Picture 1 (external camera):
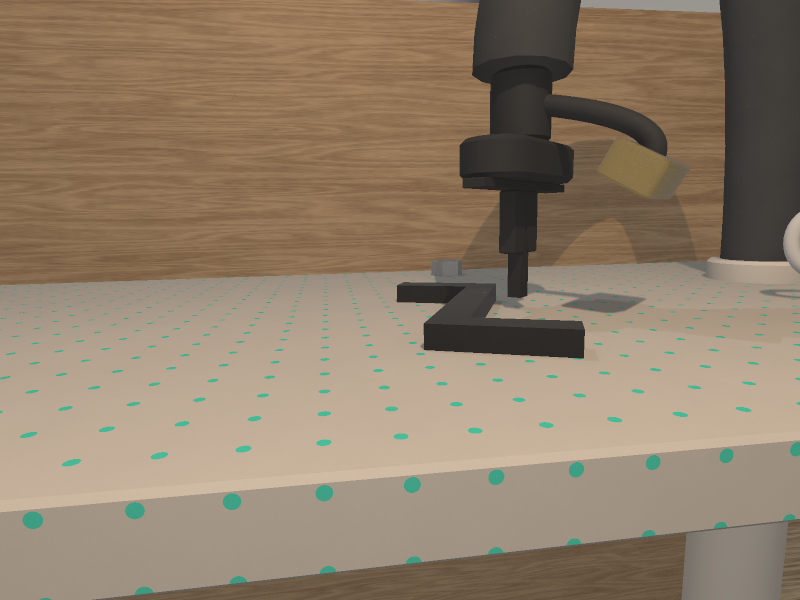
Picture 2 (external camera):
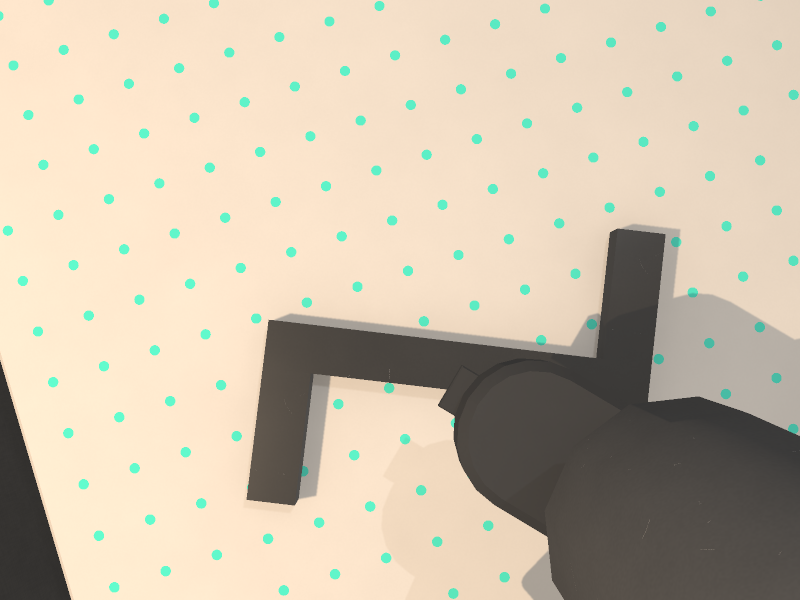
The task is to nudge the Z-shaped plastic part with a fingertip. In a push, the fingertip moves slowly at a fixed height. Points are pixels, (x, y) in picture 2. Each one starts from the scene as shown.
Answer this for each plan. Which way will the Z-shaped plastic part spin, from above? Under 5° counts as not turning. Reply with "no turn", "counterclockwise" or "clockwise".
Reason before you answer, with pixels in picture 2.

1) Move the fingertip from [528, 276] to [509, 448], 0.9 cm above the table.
Center of mass: [456, 365]
Looking along the push, its line passes 2.7 cm left of the center of mass.
Pushing on the left turns it clockwise.
Answer: clockwise

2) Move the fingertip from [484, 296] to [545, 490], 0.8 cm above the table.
Center of mass: [456, 365]
Looking along the push, its line passes 2.1 cm left of the center of mass.
Pushing on the left turns it clockwise.
Answer: clockwise

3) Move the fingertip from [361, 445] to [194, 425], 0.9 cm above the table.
Center of mass: [456, 365]
Looking along the push, its line passes 3.8 cm left of the center of mass.
Pushing on the left turns it clockwise.
Answer: clockwise

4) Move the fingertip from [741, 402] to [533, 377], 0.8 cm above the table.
Center of mass: [456, 365]
Looking along the push, its line passes 0.1 cm left of the center of mass.
That leaves almost no lever to turn it.
Answer: no turn
